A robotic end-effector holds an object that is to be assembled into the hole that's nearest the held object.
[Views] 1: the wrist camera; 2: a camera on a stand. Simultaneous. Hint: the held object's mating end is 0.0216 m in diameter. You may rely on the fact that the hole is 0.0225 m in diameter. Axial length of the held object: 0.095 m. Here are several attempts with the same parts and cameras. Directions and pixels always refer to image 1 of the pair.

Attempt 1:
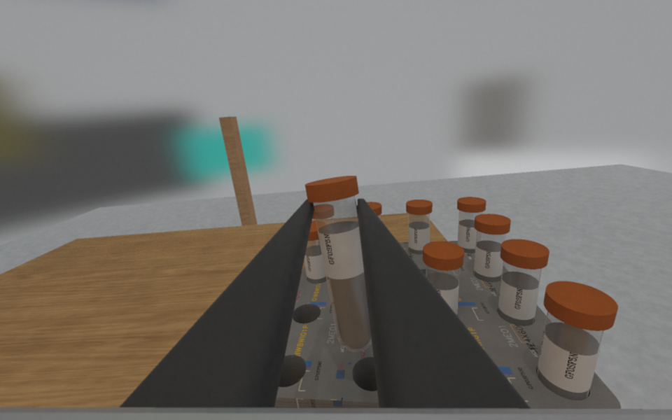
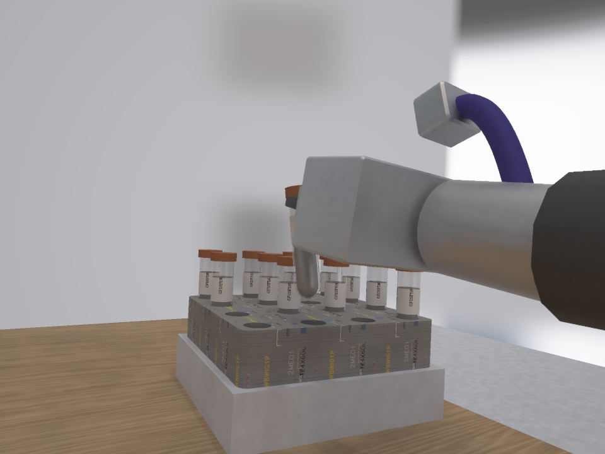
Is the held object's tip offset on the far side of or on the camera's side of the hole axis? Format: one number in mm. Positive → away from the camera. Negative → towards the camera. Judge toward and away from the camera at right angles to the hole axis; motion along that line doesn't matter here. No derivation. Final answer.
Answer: -0.5

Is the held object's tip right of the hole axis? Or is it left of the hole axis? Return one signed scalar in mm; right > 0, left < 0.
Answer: -6.2

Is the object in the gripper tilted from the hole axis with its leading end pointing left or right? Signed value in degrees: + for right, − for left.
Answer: 4.2

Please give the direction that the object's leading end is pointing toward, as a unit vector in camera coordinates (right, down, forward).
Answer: [0.16, 0.97, 0.19]

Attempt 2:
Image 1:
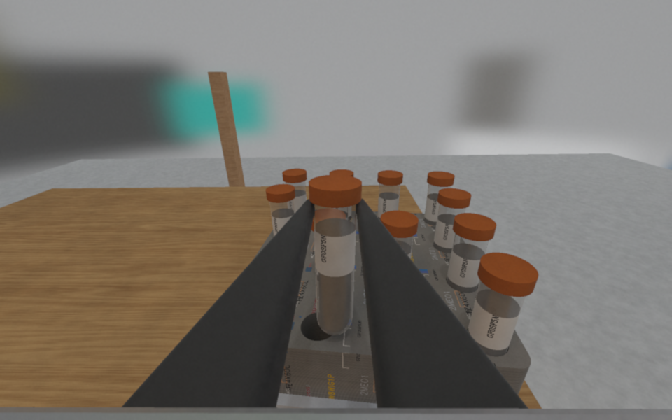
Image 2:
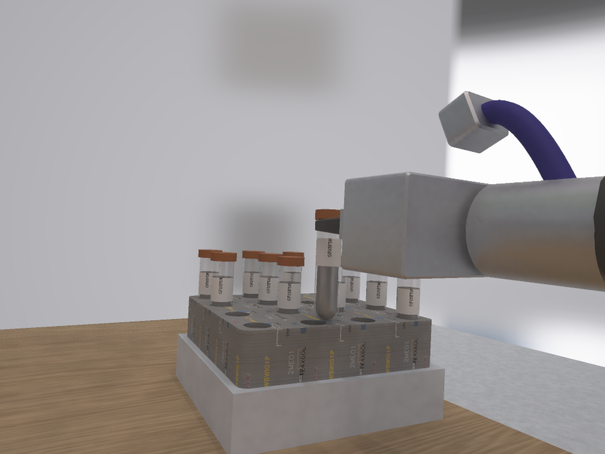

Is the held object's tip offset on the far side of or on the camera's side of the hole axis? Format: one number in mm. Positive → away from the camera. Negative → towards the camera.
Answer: -4.5

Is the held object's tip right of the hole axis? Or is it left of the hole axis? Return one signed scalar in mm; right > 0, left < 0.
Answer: 10.0

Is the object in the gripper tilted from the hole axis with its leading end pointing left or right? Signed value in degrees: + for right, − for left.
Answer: -1.4

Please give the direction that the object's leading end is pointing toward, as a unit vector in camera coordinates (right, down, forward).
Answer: [-0.01, 0.93, 0.38]

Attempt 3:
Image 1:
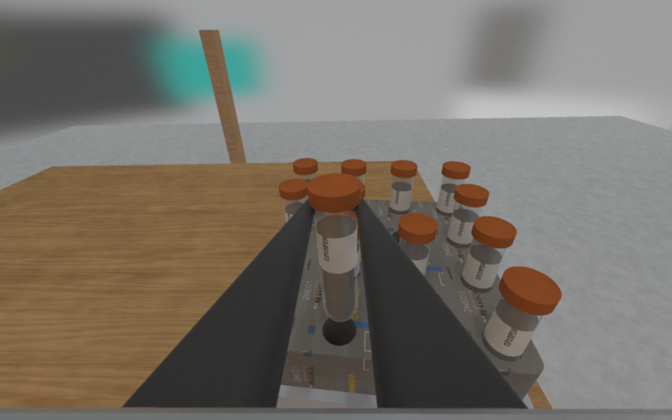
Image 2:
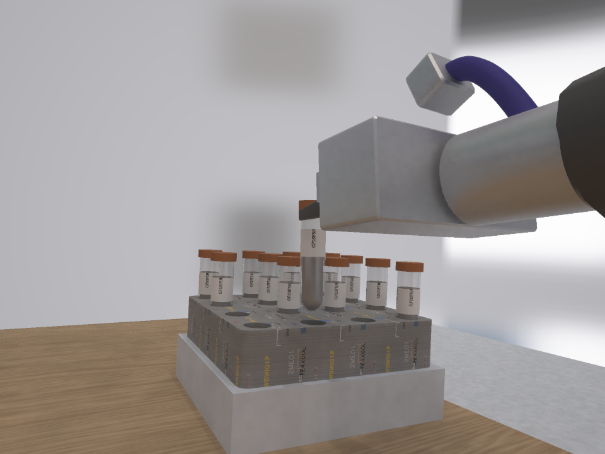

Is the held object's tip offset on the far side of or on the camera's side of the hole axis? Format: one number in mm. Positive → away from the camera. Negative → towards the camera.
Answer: 4.7

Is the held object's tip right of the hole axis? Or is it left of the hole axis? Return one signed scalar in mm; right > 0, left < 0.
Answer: 1.4

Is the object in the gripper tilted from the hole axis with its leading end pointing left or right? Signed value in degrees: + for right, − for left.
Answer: 1.2

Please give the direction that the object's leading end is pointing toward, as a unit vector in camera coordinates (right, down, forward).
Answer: [0.04, 0.86, 0.51]

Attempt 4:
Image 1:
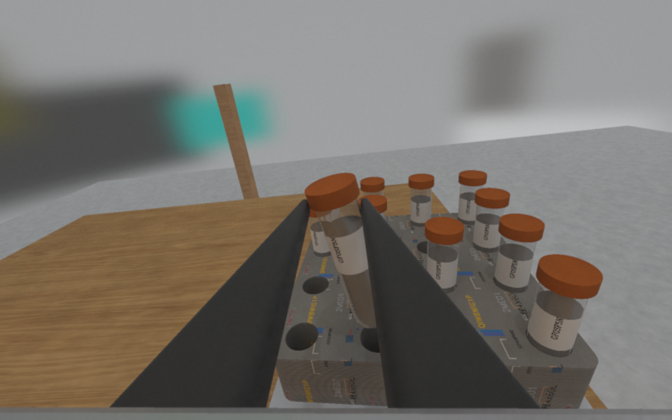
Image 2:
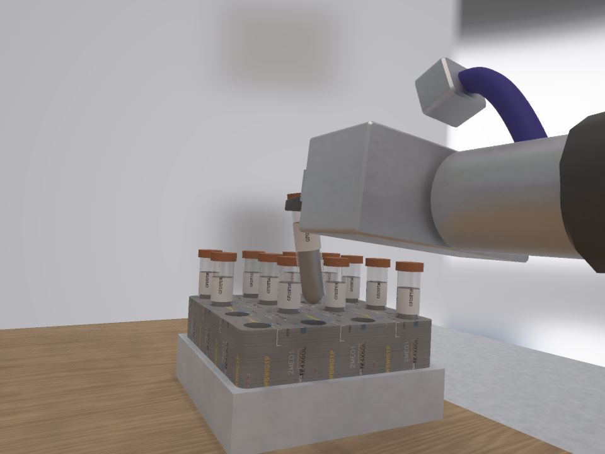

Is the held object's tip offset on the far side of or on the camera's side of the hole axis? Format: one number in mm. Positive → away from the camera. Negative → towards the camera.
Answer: -1.7

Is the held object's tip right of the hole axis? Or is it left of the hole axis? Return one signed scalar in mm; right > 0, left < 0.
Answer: -1.1

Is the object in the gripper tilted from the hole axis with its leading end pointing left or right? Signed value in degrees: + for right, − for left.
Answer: 10.0

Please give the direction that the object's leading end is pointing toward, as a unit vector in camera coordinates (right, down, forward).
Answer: [0.28, 0.87, 0.40]

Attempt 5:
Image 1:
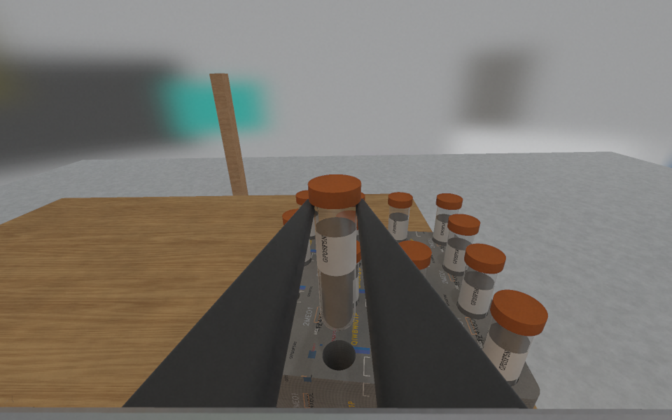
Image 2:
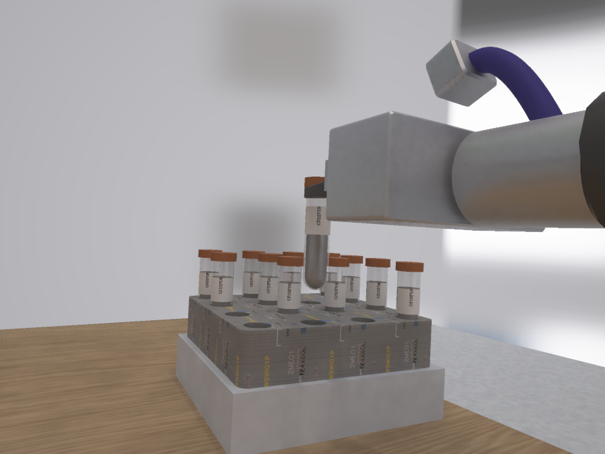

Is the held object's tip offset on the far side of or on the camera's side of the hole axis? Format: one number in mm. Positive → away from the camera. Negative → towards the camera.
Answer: 0.0

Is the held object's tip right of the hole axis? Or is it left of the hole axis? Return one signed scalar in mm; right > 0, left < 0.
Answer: 0.0

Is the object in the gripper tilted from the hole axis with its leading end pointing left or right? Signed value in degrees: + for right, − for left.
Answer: 0.0

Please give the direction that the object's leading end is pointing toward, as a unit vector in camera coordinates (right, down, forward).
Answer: [0.02, 0.91, 0.42]

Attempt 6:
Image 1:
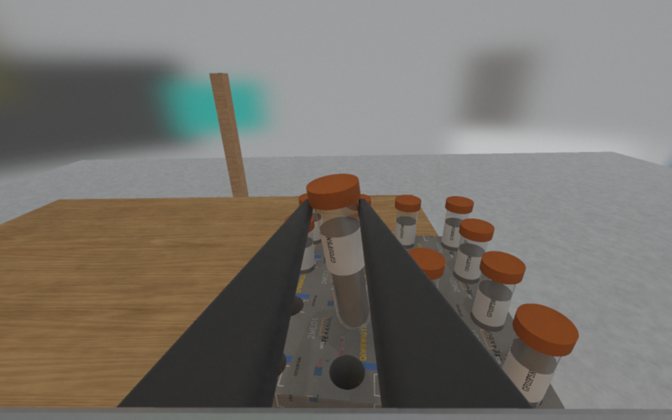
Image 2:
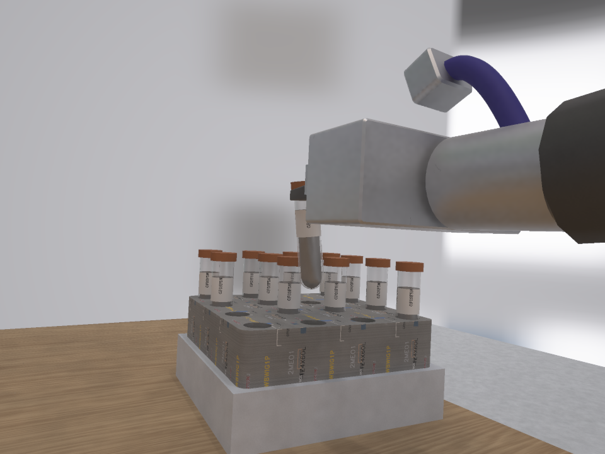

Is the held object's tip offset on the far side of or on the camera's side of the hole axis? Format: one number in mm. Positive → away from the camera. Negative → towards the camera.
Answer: 13.6

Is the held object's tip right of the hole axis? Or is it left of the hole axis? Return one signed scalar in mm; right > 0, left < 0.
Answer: 5.7

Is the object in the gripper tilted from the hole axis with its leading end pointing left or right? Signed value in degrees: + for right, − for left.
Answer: 7.6

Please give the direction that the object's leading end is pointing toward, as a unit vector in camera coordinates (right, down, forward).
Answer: [0.15, 0.90, 0.42]
